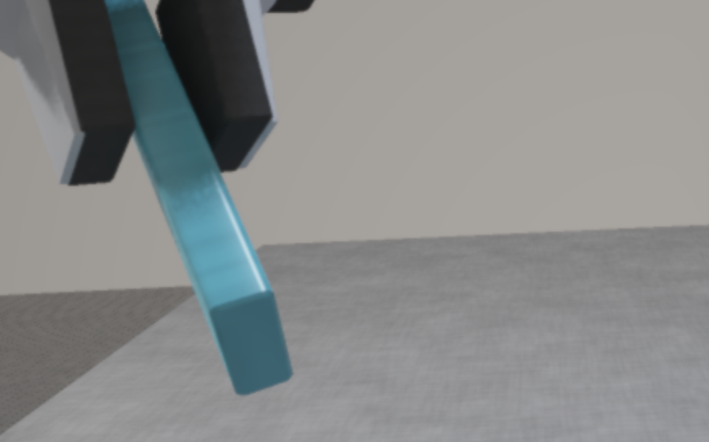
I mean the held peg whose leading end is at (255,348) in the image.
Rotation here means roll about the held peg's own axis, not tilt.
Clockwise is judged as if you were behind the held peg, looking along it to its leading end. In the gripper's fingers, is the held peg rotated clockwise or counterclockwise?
clockwise
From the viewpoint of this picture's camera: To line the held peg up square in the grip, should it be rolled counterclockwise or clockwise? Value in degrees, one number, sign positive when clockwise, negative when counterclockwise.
14.9
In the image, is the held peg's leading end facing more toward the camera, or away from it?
toward
